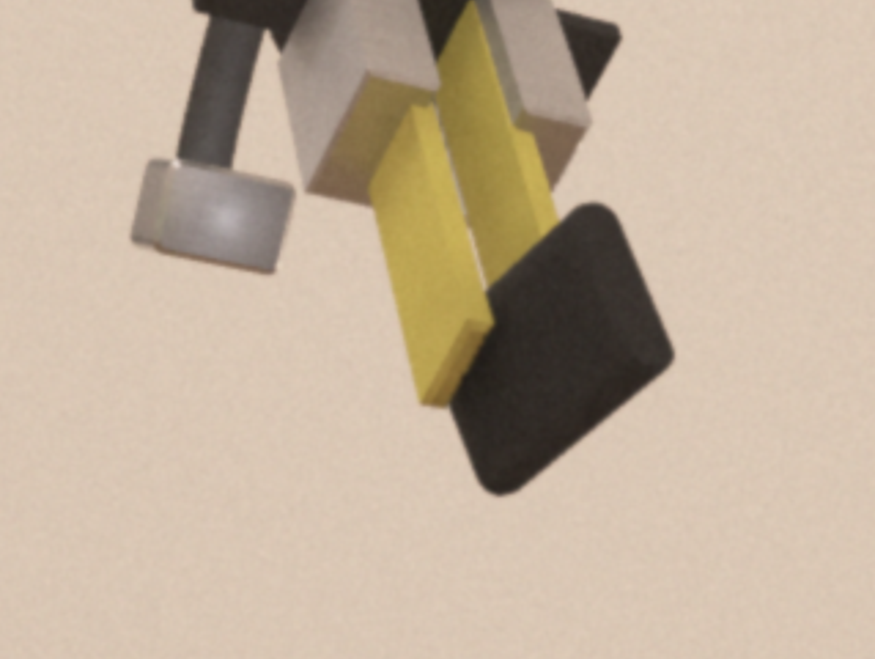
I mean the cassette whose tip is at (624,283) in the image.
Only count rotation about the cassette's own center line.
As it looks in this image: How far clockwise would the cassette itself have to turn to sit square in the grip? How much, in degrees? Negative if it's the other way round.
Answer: 22
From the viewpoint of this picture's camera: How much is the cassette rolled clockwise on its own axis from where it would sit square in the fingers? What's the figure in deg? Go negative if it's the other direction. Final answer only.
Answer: -22
